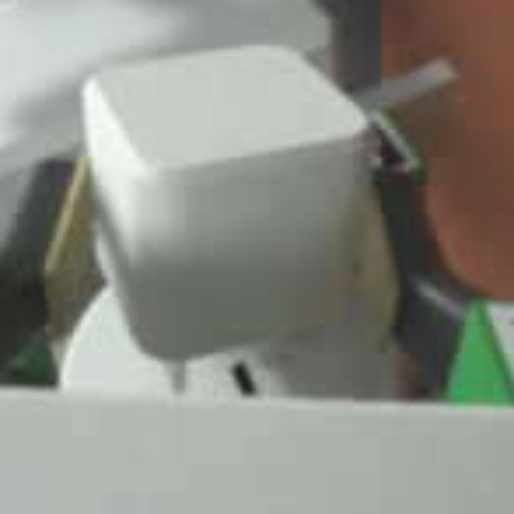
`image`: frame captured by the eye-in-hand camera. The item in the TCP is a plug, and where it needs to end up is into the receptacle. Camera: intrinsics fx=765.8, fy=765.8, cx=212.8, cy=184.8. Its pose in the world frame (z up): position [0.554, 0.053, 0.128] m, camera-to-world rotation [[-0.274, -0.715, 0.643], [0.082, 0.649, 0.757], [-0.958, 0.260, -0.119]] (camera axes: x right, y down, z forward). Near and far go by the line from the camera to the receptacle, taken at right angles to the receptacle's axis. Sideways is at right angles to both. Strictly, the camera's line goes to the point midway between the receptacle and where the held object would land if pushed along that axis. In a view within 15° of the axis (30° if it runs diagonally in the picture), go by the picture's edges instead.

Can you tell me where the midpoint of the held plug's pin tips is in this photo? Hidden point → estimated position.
[216, 366]
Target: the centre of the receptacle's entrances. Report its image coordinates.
[204, 404]
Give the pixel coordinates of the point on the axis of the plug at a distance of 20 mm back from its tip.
[220, 254]
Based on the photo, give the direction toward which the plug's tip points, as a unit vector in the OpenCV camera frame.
[-0.02, 0.83, 0.56]
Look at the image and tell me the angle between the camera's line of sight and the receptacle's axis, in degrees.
25
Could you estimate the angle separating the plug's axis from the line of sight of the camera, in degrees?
43
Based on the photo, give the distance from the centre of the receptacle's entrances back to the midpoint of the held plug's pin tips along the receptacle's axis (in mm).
2.9
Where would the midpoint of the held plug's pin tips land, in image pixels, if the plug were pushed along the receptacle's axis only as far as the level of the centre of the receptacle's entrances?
[220, 375]
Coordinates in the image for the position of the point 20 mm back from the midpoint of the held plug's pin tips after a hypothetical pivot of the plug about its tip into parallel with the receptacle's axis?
[187, 292]
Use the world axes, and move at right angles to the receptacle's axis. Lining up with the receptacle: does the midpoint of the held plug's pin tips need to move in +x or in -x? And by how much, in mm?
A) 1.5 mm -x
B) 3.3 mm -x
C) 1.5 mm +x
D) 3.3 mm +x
B
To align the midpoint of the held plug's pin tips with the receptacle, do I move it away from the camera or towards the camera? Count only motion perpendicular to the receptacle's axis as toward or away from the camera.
towards
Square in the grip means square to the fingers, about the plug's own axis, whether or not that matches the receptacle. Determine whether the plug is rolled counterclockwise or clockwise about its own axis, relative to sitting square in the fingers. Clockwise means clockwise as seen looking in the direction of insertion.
counterclockwise
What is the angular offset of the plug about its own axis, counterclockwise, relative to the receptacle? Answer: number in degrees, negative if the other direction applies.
2
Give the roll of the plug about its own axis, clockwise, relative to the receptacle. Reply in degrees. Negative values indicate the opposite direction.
-2
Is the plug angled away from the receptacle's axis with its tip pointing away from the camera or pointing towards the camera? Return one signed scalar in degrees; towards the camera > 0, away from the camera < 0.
12
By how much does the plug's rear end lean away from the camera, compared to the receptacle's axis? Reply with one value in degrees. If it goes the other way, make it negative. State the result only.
12
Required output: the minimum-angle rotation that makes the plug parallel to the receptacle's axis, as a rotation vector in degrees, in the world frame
[-15, -1, -13]
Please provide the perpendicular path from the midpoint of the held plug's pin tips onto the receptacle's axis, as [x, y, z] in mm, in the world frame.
[-3.3, 0.3, 3.3]
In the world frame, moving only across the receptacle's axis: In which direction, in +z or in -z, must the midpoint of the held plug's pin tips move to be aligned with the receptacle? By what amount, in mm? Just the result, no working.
3.3 mm +z
